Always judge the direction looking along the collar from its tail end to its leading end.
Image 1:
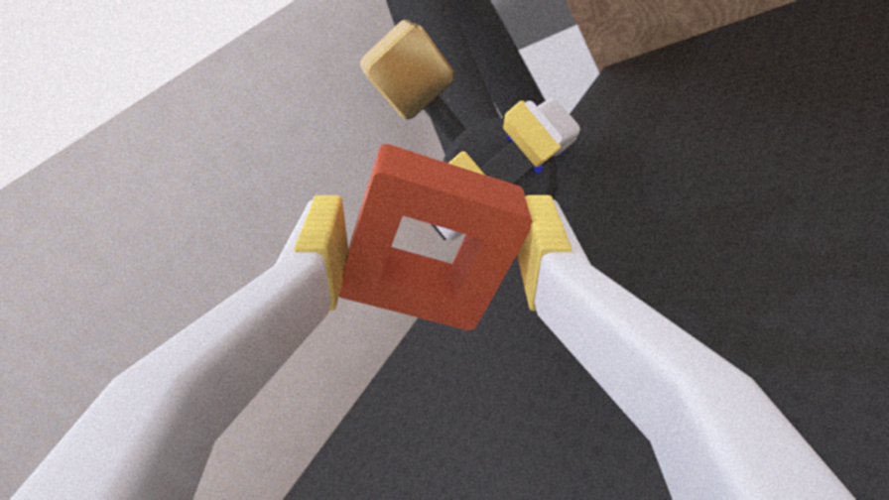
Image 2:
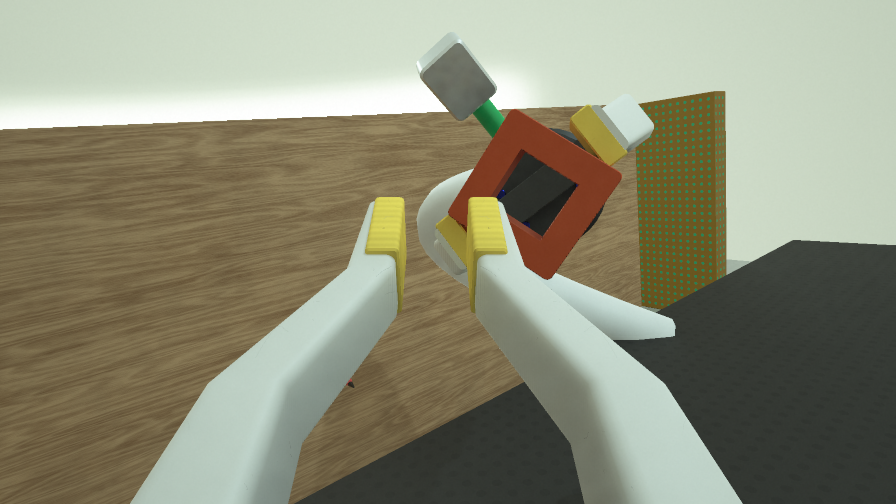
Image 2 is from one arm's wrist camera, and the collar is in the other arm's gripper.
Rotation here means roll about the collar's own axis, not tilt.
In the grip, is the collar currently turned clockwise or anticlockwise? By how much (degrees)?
19 deg clockwise
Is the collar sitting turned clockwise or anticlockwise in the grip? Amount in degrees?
19 deg clockwise
